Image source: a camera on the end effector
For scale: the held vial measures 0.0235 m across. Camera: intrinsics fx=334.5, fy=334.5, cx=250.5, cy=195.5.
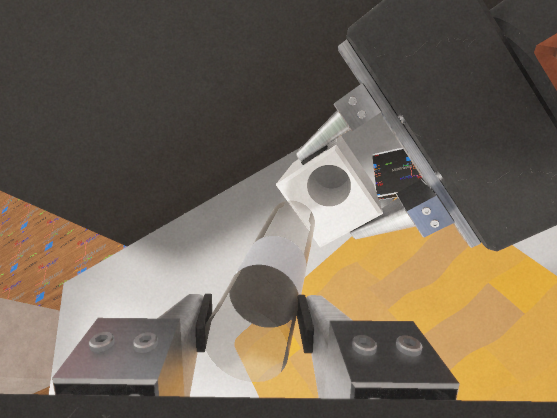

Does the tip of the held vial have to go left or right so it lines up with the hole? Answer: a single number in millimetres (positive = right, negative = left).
12.7
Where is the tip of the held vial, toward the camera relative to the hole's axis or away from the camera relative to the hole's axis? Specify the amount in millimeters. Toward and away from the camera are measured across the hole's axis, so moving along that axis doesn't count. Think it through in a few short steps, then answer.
Leading end at [292, 221], hole at [328, 186]
Gap along the axis ≈ 25.6 mm
Pushed straight in, it lands at [298, 206]
Its miss has a component of 28.5 px away from the camera
Scale that way ≈ 1.66 px/mm
Offset = 28.5 / 1.66 = 17.2 mm
=> away, 17.2 mm
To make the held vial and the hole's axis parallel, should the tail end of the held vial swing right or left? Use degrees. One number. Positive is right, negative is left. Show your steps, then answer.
Leading end at [292, 221]
50 mm back along its center line: [274, 269]
If it were straight, that would be at [272, 267]
The difference has a component of 1.7 px right
At about 2.66 px/mm, that's 1.7 / 2.66 = 0.6 mm
Its tail end leans asin(0.6 / 50) = 1° that way, so its leading end points left
=> -1
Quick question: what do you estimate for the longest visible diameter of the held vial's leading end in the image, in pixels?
41 px
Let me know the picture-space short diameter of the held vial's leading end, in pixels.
37 px
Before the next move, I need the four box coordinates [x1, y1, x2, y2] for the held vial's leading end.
[272, 202, 312, 240]
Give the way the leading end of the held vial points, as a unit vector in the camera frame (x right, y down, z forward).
[0.25, -0.29, 0.92]
